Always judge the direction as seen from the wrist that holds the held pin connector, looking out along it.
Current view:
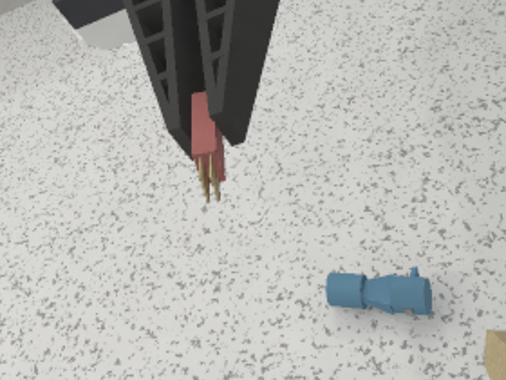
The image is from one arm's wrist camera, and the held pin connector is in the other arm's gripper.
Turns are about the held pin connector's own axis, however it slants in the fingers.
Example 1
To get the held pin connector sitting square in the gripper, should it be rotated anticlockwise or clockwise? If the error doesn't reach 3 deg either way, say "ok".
Clockwise
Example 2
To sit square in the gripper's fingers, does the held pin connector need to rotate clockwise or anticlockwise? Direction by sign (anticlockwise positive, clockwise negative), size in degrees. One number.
-14
